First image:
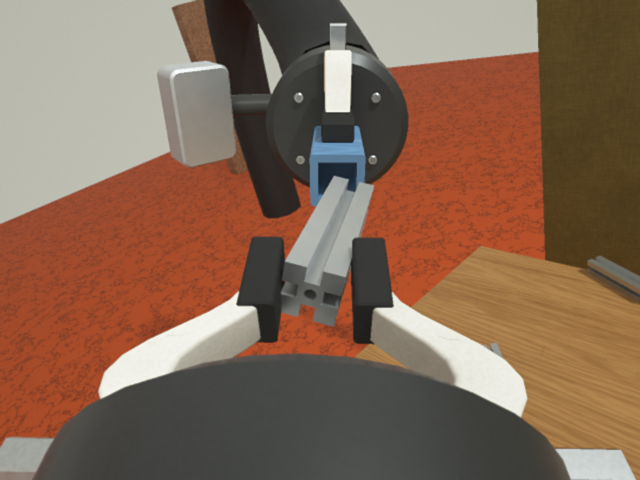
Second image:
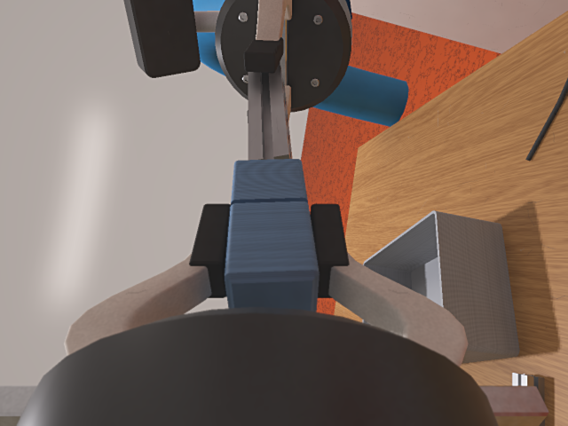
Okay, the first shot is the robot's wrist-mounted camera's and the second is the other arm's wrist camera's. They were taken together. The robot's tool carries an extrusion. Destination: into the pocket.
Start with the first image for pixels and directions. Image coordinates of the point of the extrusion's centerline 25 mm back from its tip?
[338, 226]
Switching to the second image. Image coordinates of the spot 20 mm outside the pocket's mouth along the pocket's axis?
[267, 156]
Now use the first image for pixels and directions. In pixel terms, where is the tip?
[349, 199]
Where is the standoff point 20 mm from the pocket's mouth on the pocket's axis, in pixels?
[337, 199]
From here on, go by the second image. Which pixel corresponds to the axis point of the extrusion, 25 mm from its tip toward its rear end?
[269, 131]
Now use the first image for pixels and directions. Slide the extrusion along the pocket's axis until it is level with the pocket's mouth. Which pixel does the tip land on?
[348, 184]
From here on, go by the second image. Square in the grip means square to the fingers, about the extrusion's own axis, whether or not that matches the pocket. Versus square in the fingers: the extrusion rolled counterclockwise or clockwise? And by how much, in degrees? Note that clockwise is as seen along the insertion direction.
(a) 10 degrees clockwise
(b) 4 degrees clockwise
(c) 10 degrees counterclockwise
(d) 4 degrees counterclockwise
a
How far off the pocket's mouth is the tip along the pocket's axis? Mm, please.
16 mm
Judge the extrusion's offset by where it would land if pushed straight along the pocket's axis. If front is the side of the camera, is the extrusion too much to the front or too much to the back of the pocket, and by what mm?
Too much to the back, 5 mm.
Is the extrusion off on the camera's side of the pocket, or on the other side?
the other side
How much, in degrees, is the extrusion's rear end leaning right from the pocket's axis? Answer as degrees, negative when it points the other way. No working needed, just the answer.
0
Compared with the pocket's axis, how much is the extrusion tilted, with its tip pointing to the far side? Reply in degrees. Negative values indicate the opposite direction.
10
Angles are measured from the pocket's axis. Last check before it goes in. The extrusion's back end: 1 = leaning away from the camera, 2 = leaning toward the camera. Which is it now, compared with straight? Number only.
2
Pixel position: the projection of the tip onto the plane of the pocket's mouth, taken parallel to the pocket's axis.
[273, 198]
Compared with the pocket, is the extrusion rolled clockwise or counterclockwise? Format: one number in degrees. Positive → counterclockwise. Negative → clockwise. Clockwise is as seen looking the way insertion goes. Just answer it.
-10
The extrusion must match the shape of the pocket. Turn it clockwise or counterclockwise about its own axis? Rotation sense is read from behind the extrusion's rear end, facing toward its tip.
Counterclockwise
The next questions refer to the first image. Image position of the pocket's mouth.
[337, 181]
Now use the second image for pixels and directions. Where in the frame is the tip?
[272, 172]
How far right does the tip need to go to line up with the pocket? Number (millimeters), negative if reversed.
-1
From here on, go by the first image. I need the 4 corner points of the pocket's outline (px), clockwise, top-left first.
[317, 162], [357, 162], [356, 199], [318, 199]
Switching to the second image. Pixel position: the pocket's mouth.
[268, 187]
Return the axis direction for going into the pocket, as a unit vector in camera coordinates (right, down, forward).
[0.05, 0.63, -0.77]
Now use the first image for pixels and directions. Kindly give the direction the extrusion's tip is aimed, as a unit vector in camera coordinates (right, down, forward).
[0.20, -0.44, 0.87]
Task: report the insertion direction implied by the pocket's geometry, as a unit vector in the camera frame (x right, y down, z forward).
[0.03, -0.46, 0.89]
